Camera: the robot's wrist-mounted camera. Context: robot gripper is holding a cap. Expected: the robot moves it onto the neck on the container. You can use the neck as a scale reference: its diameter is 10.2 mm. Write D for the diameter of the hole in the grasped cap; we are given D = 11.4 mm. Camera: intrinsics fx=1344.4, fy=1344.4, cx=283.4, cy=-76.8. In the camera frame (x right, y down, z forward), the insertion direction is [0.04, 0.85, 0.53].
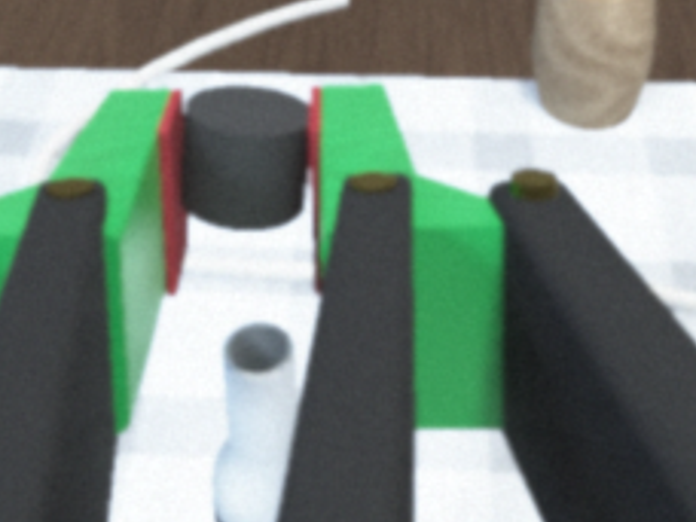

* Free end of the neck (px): [257, 348]
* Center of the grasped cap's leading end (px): [241, 202]
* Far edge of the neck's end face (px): [255, 319]
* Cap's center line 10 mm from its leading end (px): [248, 126]
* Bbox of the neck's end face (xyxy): [220, 319, 294, 378]
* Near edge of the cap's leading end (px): [246, 233]
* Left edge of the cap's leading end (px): [177, 199]
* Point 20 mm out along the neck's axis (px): [249, 243]
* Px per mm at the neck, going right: 7.3
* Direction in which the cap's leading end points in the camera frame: [-0.09, 0.96, 0.26]
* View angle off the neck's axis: 41°
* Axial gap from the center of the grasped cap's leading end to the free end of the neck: 31 mm
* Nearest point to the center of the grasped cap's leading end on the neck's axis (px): [245, 177]
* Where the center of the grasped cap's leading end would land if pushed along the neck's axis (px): [254, 375]
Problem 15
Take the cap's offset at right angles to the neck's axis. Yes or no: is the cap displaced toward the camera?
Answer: Yes
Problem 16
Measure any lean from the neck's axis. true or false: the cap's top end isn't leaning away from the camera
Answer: false
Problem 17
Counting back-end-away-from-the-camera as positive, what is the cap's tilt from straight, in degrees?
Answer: 17 degrees
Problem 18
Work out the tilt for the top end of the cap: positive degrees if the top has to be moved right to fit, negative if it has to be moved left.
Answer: -8°
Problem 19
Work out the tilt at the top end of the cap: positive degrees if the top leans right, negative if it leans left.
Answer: +8°
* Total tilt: 18°
